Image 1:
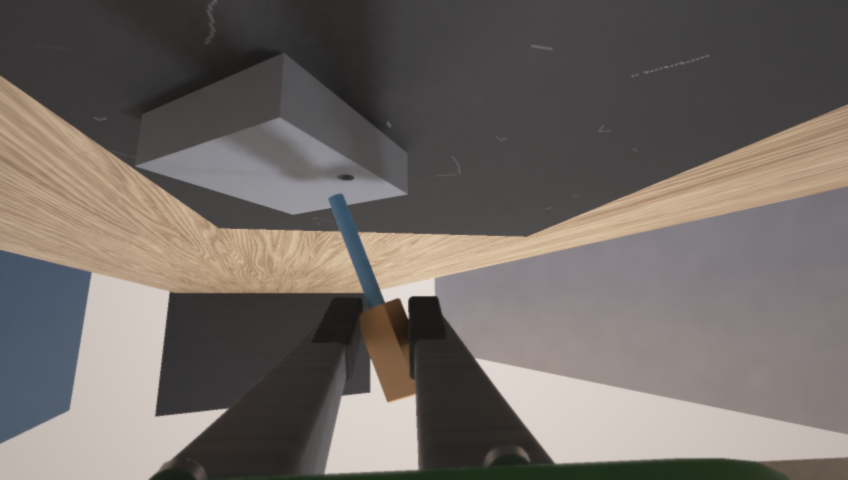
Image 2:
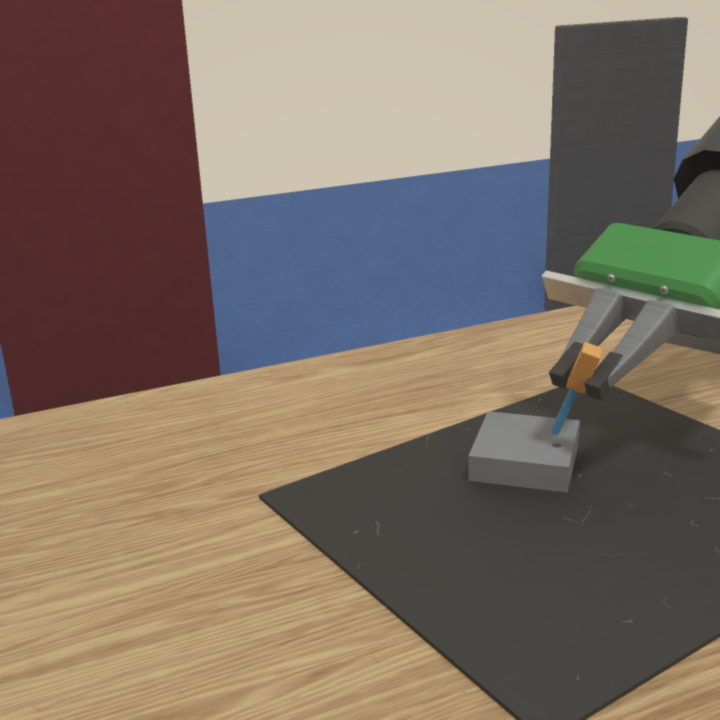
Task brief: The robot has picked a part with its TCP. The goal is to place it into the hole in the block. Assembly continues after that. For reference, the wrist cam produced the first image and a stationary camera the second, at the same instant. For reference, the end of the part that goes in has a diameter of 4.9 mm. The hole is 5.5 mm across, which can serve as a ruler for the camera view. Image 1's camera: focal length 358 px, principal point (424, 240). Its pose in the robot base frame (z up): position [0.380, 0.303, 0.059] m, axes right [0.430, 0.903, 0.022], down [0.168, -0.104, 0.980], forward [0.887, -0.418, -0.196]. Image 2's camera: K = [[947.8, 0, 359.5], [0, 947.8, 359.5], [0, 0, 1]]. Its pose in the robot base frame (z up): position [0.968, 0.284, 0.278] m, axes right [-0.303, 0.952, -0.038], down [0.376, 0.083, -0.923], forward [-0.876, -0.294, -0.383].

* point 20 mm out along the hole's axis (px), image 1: (344, 238)
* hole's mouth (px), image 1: (345, 177)
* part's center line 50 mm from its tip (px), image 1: (394, 350)
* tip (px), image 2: (554, 432)
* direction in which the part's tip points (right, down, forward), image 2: [-0.20, 0.76, 0.62]
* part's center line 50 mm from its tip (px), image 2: (584, 367)
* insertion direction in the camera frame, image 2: [0.04, 0.92, 0.38]
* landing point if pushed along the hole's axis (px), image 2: (554, 443)
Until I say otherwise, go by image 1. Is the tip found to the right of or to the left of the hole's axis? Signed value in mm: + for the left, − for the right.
3
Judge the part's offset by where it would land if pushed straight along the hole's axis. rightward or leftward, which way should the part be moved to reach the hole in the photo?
rightward
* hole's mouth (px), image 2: (556, 445)
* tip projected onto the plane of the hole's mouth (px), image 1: (336, 175)
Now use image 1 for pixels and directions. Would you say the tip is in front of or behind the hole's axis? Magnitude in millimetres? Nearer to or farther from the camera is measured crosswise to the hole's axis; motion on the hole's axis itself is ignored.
in front, 1 mm
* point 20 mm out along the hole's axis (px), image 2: (558, 414)
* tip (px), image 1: (335, 197)
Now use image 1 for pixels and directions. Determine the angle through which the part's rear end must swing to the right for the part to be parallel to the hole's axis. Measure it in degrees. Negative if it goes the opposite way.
-21
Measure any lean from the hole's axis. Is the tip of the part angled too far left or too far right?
Too far left
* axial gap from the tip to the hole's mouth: 7 mm
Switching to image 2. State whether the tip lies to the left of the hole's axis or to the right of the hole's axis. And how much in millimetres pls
left, 1 mm
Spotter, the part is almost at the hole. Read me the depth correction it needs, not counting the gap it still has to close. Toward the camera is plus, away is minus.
+3 mm
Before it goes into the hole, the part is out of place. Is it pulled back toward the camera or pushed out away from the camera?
Pushed out
